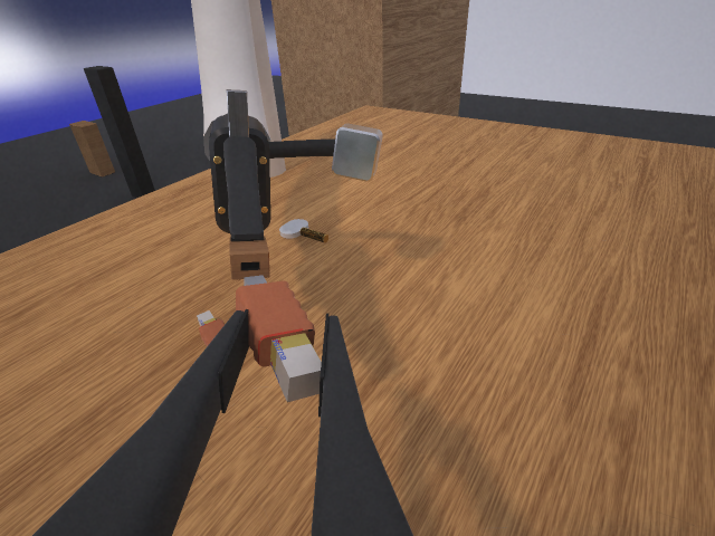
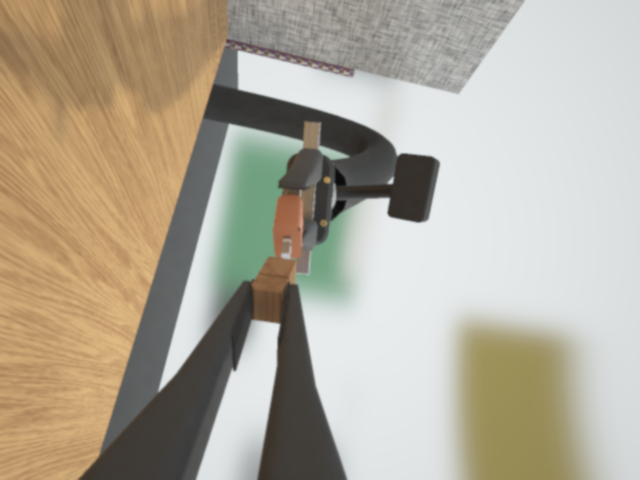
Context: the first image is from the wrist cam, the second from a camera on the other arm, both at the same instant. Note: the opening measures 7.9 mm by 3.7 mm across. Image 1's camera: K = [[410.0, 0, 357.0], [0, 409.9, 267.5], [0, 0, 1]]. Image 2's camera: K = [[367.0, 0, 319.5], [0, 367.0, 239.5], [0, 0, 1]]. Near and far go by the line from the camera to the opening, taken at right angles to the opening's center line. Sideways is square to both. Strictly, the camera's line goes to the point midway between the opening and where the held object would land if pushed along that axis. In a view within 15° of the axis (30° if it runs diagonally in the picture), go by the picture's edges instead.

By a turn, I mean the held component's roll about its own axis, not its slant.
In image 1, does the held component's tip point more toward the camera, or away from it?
Away
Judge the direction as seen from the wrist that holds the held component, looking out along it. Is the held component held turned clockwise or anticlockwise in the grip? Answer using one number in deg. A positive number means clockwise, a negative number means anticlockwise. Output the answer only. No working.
5
